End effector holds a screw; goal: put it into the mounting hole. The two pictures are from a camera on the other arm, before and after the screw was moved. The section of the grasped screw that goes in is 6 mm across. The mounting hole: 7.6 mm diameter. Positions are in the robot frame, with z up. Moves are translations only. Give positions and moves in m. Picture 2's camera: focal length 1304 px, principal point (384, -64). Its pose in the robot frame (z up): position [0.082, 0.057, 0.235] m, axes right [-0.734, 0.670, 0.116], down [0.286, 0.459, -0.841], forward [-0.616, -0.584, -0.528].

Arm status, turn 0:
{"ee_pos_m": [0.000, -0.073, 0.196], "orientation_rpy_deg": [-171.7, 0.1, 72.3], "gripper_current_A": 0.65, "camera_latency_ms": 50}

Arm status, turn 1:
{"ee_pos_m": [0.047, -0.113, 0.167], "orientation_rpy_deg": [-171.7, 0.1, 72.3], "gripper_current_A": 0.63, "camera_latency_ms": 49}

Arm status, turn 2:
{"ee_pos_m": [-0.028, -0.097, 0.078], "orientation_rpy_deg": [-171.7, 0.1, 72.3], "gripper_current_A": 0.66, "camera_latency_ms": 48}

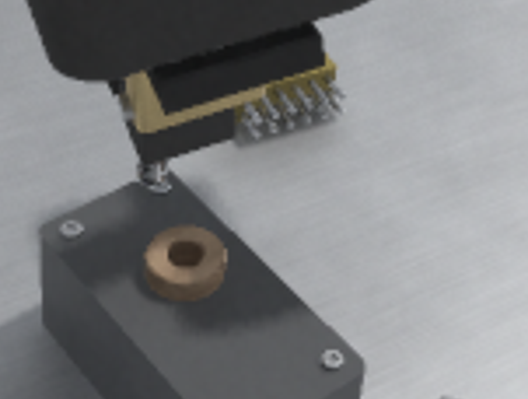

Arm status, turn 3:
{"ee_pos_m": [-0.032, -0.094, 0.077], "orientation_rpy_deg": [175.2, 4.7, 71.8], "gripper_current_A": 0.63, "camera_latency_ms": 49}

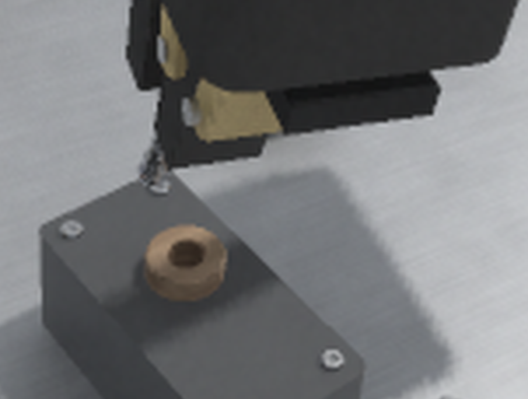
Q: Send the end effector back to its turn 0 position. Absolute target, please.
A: [0.000, -0.073, 0.196]
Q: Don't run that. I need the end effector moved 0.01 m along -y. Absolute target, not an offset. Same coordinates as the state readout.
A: [-0.032, -0.104, 0.077]
